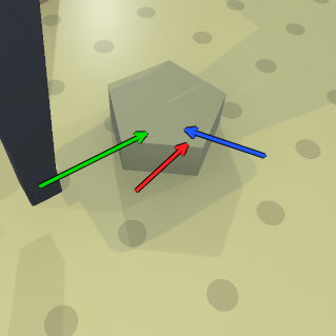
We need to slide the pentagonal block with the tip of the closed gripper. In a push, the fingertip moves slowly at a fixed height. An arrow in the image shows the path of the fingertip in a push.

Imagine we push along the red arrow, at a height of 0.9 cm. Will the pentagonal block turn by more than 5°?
Yes
